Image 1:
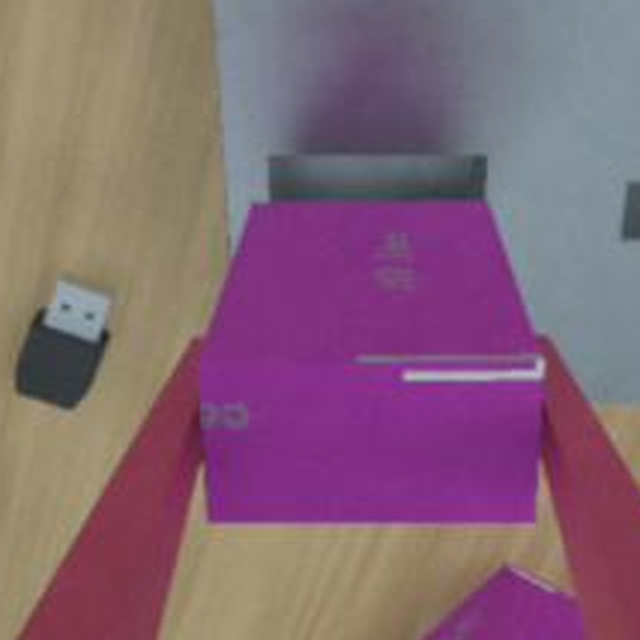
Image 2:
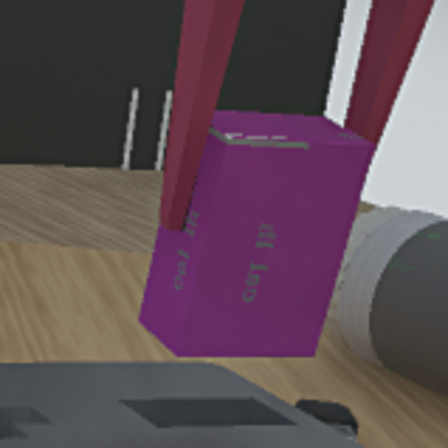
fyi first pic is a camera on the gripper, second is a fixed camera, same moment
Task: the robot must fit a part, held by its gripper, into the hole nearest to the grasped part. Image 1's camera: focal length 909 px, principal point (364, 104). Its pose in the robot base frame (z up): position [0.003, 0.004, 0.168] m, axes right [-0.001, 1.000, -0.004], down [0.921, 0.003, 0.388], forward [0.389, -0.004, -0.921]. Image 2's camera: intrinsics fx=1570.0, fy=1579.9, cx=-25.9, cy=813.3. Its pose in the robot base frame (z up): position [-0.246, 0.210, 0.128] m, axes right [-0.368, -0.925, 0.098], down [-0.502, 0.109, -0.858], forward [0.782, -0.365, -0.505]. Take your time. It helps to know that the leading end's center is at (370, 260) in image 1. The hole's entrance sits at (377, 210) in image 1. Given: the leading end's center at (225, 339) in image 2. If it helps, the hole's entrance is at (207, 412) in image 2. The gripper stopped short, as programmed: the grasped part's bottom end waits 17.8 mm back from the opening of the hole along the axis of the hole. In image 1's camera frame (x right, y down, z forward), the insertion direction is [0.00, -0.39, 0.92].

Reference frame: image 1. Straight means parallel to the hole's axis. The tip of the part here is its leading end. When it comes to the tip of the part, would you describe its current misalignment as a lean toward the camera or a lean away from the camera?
Away
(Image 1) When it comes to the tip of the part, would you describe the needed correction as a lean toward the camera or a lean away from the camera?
Toward
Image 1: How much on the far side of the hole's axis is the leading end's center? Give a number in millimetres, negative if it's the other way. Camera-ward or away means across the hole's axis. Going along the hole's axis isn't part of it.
-1
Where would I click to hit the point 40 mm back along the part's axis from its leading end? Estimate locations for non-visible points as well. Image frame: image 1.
(370, 401)
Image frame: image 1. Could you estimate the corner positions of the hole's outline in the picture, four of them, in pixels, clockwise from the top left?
(266, 155), (488, 155), (481, 262), (271, 261)
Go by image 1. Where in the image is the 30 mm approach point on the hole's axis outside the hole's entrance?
(378, 308)
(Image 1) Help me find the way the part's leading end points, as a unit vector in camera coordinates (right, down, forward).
[0.01, -0.26, 0.97]
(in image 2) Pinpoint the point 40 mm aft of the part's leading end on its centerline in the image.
(270, 166)
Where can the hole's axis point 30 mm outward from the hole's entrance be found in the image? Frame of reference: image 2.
(229, 285)
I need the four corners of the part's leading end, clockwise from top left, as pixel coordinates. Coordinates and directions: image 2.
(137, 321), (271, 322), (314, 356), (176, 357)
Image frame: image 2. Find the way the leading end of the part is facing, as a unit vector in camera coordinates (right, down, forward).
[-0.15, 0.78, 0.61]
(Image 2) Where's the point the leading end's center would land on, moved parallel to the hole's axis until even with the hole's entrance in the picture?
(213, 412)
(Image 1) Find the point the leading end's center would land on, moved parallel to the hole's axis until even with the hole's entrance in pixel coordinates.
(370, 207)
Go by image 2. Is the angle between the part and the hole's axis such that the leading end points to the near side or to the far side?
far side
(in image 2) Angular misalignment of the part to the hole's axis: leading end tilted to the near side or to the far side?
far side
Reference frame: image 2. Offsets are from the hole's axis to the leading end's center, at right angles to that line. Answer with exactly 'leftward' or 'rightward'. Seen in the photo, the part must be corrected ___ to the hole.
leftward
